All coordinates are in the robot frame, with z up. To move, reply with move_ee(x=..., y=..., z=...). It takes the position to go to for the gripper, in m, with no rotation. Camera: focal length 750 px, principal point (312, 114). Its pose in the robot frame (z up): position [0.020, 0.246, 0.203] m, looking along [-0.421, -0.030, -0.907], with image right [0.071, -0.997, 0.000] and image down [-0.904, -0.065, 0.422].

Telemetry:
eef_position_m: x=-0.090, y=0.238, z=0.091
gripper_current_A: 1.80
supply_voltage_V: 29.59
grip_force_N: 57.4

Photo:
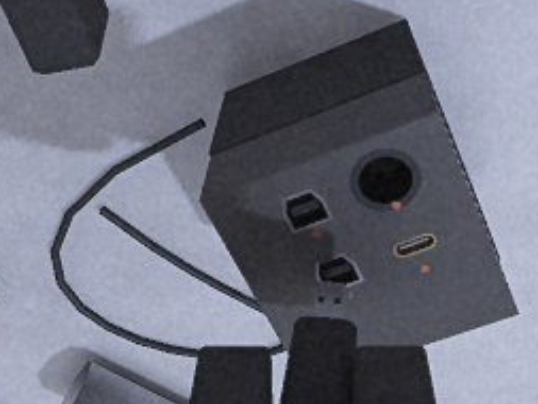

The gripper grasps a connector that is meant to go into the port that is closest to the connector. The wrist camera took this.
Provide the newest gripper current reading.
1.80 A
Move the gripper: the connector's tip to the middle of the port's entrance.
move_ee(x=-0.089, y=0.237, z=0.085)
